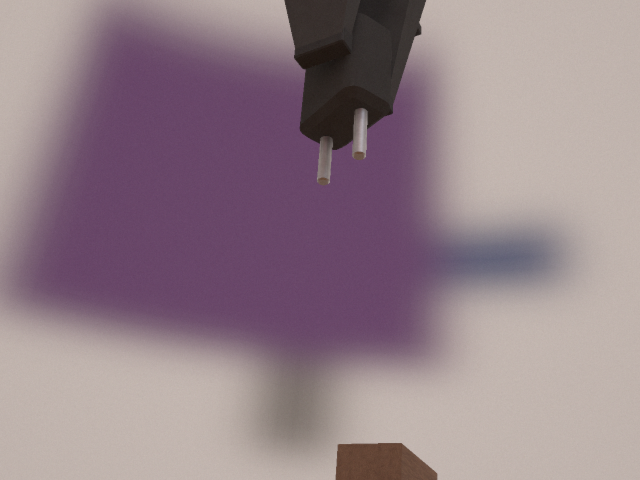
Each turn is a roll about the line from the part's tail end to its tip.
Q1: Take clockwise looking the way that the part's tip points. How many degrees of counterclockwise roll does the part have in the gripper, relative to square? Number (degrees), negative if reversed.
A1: -25
